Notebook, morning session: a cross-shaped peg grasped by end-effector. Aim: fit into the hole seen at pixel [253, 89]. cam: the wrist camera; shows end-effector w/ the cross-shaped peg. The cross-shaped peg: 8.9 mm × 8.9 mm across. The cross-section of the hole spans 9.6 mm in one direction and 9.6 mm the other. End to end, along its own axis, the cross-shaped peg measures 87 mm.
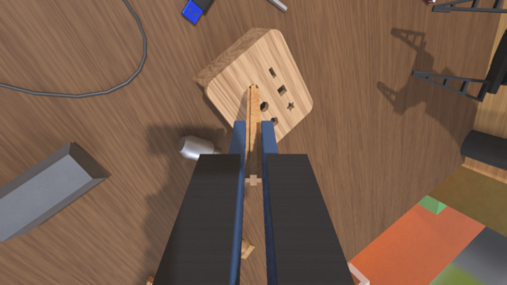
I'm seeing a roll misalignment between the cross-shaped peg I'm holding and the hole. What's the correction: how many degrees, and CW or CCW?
29° CCW
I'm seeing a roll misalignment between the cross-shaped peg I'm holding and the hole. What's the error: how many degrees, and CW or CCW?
29° CW
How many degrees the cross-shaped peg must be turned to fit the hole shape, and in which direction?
29° counterclockwise
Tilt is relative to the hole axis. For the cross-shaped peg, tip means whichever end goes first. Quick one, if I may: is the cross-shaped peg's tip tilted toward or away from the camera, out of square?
Away
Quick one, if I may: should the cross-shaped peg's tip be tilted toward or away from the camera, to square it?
Toward
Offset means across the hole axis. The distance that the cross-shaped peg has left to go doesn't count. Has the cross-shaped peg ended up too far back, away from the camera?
No
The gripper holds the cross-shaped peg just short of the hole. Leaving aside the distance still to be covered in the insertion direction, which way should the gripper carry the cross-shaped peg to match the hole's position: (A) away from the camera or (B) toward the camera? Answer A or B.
A
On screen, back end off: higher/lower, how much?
Lower, 29°
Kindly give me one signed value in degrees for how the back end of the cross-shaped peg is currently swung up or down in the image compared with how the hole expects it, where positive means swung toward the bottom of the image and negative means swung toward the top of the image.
+29°
